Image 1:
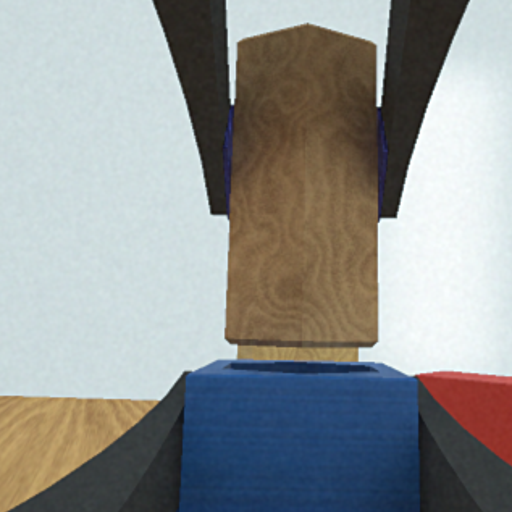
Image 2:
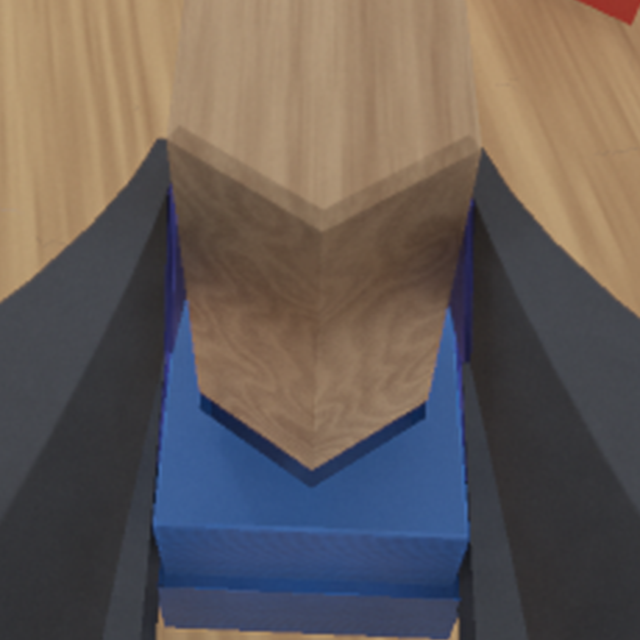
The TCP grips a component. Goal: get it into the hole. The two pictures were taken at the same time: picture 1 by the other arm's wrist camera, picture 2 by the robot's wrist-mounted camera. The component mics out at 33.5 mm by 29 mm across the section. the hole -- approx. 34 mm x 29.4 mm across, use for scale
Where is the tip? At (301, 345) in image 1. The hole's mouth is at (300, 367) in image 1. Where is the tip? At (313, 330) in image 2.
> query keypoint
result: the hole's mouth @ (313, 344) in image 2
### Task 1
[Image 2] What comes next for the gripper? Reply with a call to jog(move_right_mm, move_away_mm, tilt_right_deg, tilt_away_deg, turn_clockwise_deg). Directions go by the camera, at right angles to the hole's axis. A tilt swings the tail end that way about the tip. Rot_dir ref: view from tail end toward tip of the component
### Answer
jog(0.0, -0.1, 0, 0, 0)
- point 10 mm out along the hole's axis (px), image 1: (301, 315)
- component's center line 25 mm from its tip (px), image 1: (303, 221)
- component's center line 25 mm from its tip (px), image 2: (317, 241)
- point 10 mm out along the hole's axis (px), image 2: (314, 313)
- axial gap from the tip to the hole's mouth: 4 mm
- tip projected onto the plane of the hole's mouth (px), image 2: (313, 343)
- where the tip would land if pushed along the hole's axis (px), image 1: (300, 367)
